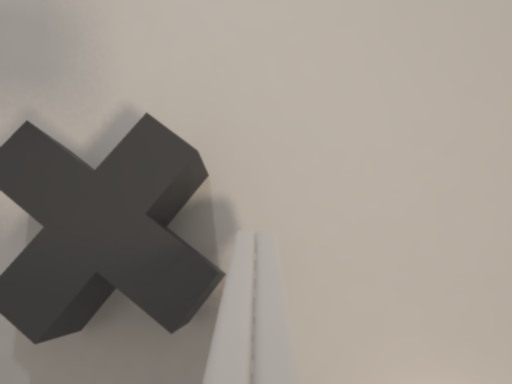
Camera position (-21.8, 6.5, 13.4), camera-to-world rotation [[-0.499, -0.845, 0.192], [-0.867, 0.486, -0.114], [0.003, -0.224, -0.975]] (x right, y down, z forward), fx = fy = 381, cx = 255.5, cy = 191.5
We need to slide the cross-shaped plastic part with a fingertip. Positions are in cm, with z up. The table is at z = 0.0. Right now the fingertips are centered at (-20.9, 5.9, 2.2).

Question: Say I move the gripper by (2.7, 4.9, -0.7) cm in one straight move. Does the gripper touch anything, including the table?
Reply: Yes

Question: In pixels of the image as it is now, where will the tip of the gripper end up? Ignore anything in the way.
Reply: (73, 249)

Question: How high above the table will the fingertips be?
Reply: 1.5 cm
